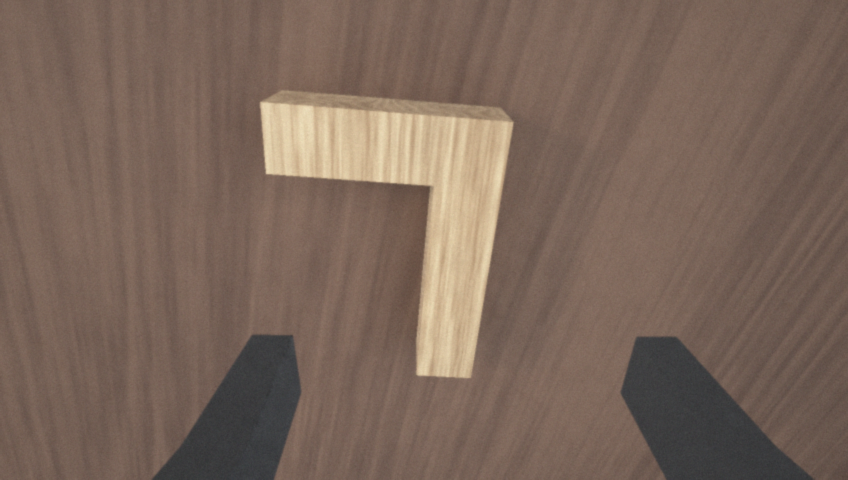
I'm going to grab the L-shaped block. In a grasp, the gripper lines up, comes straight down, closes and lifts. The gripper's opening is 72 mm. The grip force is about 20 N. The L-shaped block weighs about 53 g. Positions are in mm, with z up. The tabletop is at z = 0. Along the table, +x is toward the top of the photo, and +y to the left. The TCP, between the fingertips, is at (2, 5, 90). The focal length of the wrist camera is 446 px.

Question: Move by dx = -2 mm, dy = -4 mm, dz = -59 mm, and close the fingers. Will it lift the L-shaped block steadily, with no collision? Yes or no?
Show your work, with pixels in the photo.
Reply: Open fingertips: (354, 245) and (567, 247)
Their height above the table: 31 mm
Way in: clear.
Between the pads: nothing. They close 7 mm short of it.
Answer: No

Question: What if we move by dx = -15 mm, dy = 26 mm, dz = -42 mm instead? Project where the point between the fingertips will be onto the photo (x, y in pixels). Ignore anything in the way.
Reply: (368, 311)

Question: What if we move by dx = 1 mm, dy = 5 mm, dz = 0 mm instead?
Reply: (439, 361)
